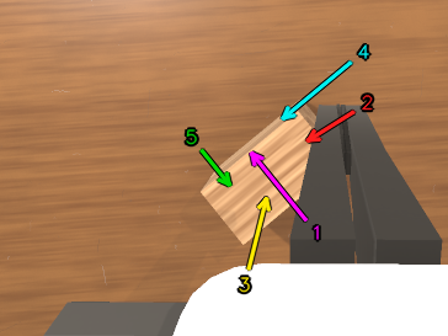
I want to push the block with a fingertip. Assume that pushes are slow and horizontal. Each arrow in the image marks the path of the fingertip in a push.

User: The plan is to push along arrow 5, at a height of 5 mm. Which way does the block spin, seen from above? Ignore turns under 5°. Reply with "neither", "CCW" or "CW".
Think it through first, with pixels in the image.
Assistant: The push goes from (202, 150) to (229, 184).
In the image, it goes mostly down.
The center of mass is at (274, 166). Projected to the push's height, it's at (276, 158).
The push's line passes left of the center of mass.
Pushing down, left of the center of mass, turns it counterclockwise.
Answer: CCW
